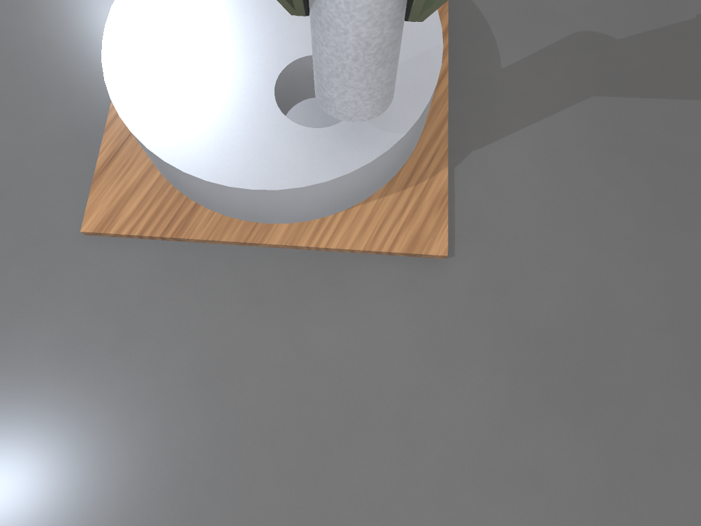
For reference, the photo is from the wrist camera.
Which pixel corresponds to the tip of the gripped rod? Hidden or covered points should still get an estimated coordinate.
[354, 94]
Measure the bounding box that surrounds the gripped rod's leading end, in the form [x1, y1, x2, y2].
[321, 70, 386, 121]
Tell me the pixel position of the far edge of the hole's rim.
[317, 54]
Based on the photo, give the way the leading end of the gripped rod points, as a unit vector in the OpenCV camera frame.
[-0.01, 0.39, 0.92]
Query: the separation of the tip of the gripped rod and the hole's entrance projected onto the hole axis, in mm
12 mm
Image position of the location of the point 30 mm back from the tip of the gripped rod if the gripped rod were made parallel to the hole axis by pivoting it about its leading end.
[358, 18]
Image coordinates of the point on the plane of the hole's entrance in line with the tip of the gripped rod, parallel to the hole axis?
[353, 118]
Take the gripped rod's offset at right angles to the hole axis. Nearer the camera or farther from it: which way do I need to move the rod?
Farther from it.
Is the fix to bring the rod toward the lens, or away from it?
Away from the lens, 11 mm.
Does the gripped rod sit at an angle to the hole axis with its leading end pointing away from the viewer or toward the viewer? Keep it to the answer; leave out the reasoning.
toward
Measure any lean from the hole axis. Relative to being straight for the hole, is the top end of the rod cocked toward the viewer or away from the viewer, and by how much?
Away from the viewer, 6°
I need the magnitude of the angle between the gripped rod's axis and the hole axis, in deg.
6°
